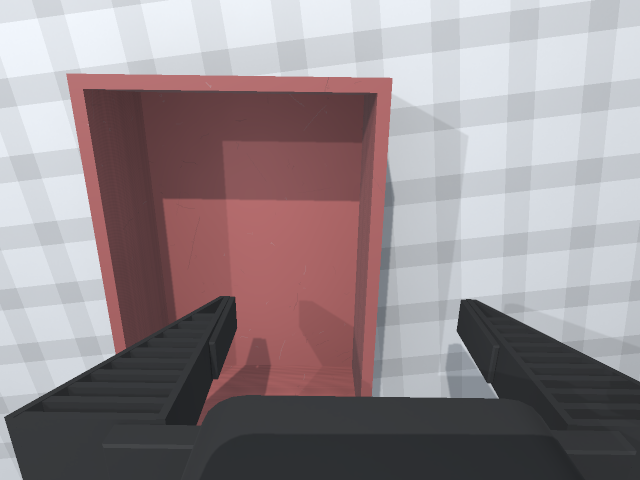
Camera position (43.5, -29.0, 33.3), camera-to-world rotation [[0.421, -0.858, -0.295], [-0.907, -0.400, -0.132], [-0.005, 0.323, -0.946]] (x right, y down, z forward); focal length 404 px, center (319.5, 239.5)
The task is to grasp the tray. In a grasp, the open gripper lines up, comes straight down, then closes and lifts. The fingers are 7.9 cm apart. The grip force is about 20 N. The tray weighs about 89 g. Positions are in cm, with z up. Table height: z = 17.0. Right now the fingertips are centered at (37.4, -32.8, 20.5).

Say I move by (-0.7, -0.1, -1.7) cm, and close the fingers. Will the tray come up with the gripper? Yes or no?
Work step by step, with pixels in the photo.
Open fingertips: (242, 306) and (439, 308)
Their height above the table: 1.8 cm
Way in: clear.
The fingers overlap it by 2.3 cm from their tips.
Width at the pads: 0.3 cm
Once gripped, the pads press on it head-on.
Weight: about 89 g
Center of mass: (253, 254), 4.9 cm horizontally from the middle of where it's gripped
The pads can hold that.
Answer: Yes

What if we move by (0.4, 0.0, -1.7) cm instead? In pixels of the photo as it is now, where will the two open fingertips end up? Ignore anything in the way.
(249, 281) and (450, 284)

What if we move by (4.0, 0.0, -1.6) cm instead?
(284, 203) and (500, 205)

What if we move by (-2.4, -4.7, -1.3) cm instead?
(327, 384) and (515, 387)

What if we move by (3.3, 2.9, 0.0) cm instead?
(188, 196) and (432, 199)
